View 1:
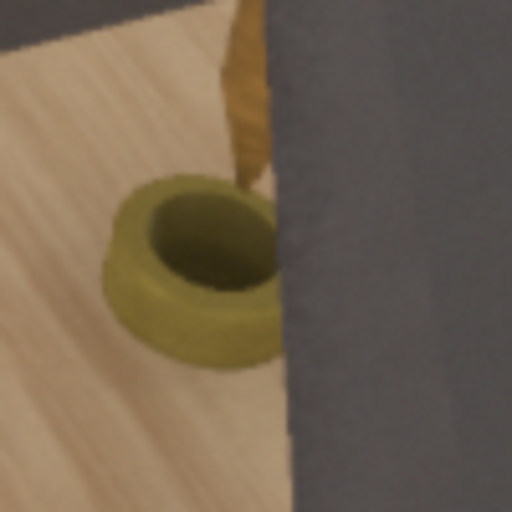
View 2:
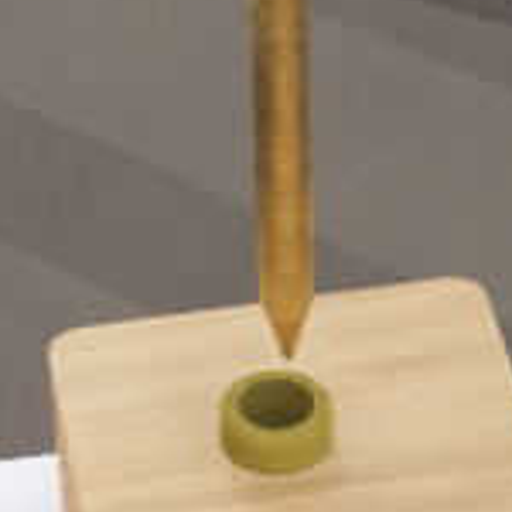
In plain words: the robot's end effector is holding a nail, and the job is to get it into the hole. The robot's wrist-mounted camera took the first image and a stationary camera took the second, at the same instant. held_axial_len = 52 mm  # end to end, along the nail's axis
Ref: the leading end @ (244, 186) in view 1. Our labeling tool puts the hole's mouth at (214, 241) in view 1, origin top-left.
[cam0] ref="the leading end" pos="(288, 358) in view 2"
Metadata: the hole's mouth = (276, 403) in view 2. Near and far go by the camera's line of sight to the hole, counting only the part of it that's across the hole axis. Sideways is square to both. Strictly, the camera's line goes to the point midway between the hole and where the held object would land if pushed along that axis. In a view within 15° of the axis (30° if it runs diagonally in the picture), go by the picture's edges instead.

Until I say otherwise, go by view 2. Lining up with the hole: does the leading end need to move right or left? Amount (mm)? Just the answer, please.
1.0 mm left

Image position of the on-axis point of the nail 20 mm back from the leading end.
(282, 145)

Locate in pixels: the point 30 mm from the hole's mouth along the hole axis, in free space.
(266, 83)

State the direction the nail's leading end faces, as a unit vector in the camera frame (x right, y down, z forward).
[0.06, 0.75, 0.66]

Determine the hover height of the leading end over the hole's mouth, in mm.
4.4

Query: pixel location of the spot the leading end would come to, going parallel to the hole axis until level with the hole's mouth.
(289, 402)

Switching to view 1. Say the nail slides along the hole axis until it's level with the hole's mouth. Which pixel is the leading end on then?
(226, 258)
